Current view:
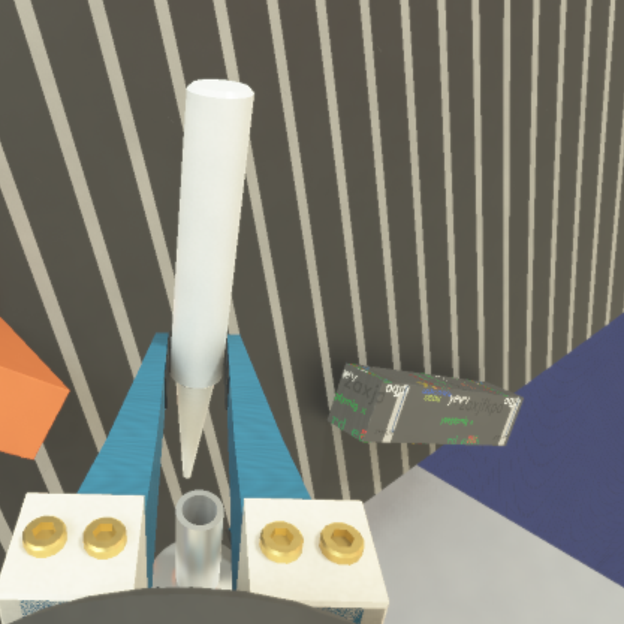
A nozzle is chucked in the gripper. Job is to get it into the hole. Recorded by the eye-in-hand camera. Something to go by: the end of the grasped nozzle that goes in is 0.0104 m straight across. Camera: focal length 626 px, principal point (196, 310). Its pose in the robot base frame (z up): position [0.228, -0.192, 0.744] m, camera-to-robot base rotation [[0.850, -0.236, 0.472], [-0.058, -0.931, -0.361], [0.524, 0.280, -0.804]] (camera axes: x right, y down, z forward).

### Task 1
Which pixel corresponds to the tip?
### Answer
(186, 475)
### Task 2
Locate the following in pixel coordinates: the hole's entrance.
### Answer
(199, 509)
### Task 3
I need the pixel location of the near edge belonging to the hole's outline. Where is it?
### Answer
(199, 525)
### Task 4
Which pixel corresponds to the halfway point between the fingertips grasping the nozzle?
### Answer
(197, 345)
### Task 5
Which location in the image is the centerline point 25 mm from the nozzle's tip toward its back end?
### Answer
(192, 407)
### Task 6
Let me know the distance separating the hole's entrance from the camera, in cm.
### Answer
20.2 cm
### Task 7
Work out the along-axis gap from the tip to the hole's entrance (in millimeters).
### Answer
20.1
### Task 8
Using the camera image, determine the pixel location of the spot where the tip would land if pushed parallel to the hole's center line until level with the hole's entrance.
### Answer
(186, 518)
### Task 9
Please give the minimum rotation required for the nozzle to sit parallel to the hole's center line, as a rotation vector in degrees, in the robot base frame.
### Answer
[3, -1, 5]
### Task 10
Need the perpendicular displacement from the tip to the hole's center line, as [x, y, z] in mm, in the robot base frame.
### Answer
[5.1, 0.5, -0.5]
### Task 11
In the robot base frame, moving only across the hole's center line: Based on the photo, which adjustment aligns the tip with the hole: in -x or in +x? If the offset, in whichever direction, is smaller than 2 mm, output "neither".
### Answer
+x
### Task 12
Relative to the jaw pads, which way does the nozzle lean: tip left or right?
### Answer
left
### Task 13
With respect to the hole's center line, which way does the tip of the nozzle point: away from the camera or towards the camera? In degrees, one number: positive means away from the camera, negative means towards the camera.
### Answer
-5
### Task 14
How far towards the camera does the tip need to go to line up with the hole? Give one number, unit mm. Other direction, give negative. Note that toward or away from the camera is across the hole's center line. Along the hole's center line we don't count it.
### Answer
-3.2
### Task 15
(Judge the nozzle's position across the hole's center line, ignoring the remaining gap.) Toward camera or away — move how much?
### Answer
3.2 mm away from the camera.
